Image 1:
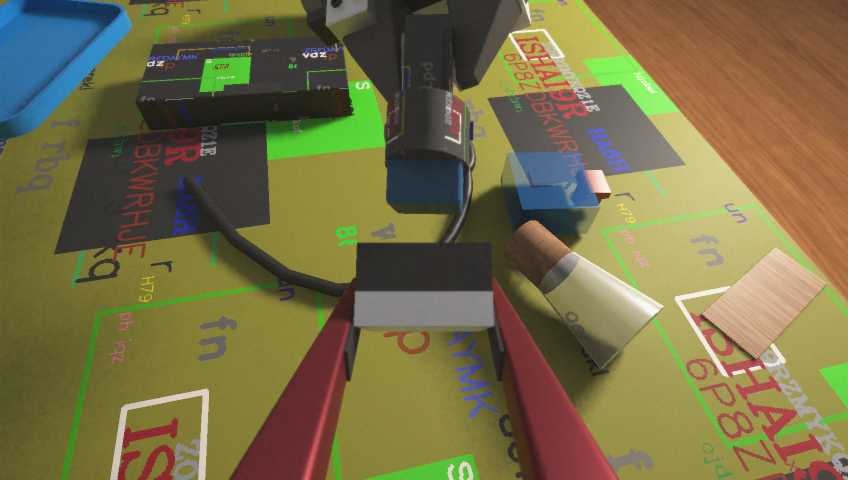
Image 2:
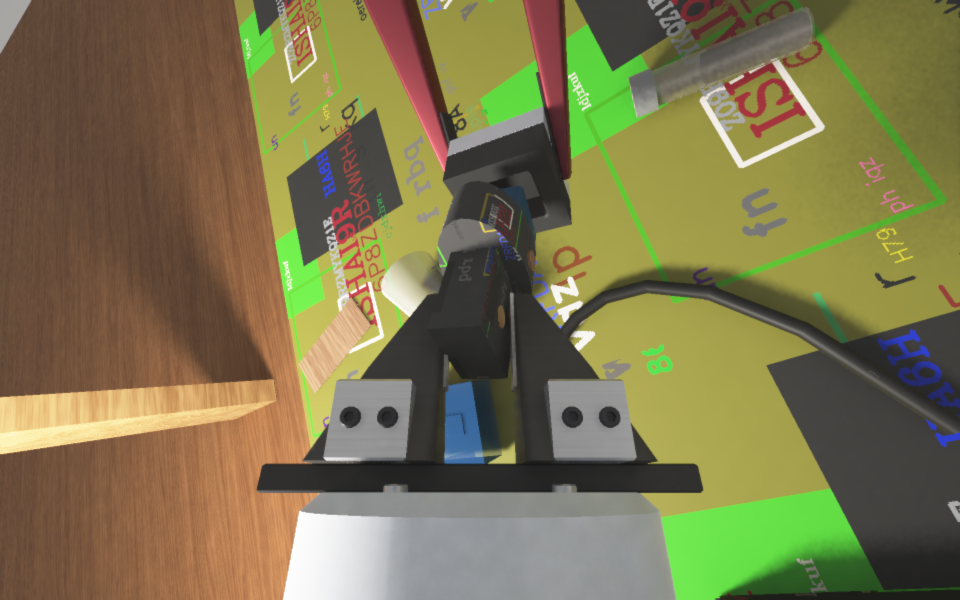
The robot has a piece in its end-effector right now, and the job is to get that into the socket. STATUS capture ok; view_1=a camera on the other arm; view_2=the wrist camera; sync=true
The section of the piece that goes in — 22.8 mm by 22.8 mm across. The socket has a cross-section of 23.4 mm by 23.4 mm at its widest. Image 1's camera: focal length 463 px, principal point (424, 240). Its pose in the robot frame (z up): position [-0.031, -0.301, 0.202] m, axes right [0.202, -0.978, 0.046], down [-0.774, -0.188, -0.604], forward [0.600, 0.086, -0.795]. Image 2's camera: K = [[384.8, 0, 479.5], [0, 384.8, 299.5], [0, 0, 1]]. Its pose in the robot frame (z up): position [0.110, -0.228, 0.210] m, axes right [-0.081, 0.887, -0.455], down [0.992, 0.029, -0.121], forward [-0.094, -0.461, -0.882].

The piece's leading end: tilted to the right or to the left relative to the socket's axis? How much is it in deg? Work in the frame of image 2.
right, 5°
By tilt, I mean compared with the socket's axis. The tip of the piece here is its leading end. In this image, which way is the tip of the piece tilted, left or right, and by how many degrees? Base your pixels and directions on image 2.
Right, 5 degrees
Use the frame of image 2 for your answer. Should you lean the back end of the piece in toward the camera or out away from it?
away
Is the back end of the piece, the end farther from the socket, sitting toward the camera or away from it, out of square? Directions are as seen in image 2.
Toward the camera
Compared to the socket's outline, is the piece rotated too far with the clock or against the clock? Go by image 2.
with
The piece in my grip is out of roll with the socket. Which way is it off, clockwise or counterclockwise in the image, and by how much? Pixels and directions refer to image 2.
Clockwise, by 6°.
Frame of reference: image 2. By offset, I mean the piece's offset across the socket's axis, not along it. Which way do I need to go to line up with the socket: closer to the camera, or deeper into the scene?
Deeper into the scene.
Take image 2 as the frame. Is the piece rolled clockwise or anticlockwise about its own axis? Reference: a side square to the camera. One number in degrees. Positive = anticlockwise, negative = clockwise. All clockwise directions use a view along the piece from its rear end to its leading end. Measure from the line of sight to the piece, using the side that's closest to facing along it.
26
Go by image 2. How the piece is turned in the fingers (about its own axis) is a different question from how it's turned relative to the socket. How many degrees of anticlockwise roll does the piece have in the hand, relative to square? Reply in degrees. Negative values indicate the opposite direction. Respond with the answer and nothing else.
18
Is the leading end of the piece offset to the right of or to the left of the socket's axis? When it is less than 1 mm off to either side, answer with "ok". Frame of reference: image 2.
left
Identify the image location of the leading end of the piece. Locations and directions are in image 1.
(426, 209)
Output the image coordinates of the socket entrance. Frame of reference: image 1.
(423, 255)
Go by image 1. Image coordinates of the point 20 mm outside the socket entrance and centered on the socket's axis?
(423, 198)
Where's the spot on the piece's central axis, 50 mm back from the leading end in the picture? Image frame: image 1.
(430, 60)
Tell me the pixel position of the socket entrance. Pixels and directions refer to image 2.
(510, 203)
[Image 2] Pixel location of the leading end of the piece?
(499, 216)
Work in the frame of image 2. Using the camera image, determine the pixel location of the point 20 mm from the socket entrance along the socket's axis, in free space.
(508, 242)
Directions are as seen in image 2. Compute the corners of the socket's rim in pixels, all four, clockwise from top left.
(470, 190), (529, 171), (547, 216), (494, 230)
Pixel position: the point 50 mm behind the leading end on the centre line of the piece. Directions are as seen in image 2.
(475, 329)
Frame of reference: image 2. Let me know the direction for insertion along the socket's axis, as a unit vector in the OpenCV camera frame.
[0.08, -0.84, 0.54]
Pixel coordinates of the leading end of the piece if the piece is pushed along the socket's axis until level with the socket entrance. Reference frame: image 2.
(501, 189)
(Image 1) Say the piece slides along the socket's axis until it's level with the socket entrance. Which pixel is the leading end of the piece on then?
(426, 250)
